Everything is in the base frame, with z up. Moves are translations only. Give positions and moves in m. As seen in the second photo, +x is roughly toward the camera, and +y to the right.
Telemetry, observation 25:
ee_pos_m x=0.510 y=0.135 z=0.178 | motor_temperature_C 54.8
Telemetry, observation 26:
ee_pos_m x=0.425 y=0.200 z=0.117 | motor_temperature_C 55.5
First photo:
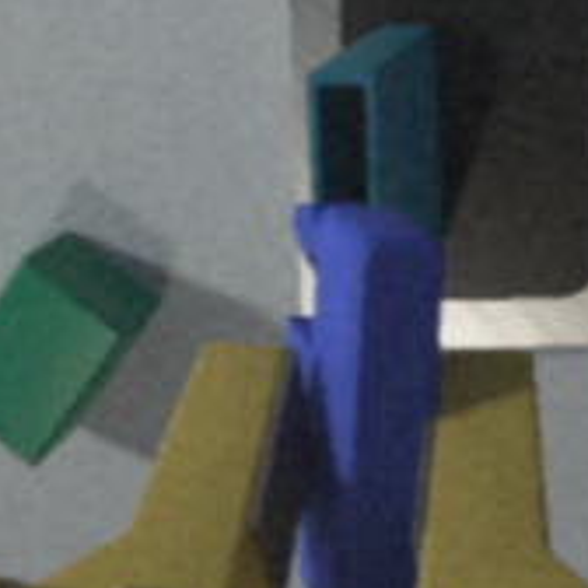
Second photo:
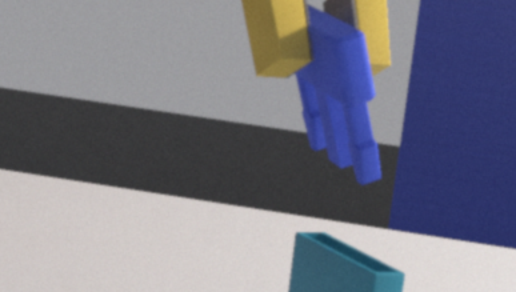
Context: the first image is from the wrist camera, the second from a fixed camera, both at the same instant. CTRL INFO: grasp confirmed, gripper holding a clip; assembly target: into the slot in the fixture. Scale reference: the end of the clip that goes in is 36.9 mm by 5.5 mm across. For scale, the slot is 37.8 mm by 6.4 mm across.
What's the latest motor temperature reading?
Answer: 55.5 C
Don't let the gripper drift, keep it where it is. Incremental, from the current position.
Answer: x=0.000 y=0.000 z=0.000
